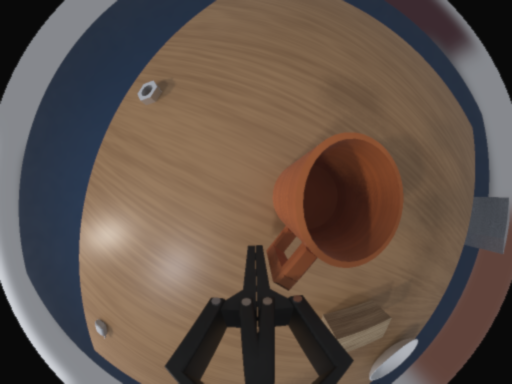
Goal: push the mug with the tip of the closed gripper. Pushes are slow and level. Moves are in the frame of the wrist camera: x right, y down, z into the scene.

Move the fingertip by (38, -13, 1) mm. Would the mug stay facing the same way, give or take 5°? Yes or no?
No

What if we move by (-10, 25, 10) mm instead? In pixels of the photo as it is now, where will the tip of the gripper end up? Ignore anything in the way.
(244, 277)

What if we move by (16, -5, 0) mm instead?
(276, 249)

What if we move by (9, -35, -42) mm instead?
(274, 222)
